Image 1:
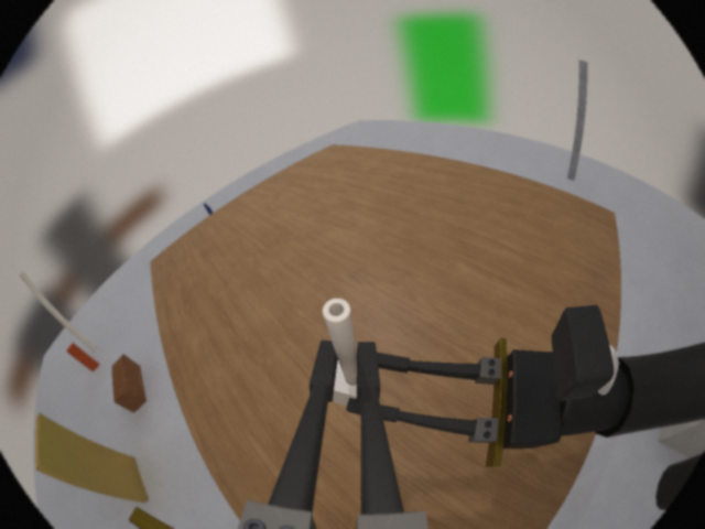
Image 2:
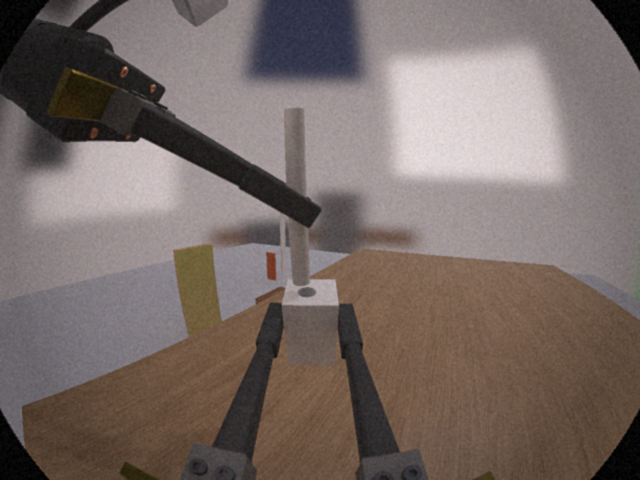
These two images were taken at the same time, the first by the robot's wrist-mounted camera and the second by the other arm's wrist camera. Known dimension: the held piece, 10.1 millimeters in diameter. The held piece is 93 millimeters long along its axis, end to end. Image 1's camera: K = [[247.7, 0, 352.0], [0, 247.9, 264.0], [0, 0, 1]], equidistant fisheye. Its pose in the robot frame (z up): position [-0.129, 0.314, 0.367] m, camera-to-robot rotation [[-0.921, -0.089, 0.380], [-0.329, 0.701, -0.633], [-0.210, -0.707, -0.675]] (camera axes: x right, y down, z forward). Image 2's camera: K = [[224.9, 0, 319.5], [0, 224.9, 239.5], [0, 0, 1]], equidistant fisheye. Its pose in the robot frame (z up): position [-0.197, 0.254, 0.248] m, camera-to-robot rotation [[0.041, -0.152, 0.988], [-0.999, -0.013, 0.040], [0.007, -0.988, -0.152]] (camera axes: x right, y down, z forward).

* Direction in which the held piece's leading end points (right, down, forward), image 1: [0.06, 0.67, 0.74]
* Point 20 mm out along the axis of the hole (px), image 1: [352, 368]
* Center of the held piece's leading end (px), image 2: [301, 281]

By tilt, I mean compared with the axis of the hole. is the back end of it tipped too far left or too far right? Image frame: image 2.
left

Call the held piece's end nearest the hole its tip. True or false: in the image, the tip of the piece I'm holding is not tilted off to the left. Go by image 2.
True
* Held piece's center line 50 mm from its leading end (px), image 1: [346, 352]

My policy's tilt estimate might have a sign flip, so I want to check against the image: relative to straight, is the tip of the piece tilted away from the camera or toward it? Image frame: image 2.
The tip is tilted toward the camera.

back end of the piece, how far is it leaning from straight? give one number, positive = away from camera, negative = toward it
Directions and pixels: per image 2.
+2°
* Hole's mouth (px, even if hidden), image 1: [353, 377]
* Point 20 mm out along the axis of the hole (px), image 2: [306, 261]
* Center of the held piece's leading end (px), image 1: [352, 378]
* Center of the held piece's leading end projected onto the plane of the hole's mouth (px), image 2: [301, 292]
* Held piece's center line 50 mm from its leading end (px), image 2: [296, 193]
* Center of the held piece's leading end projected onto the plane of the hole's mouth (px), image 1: [352, 381]
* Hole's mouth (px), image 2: [306, 292]
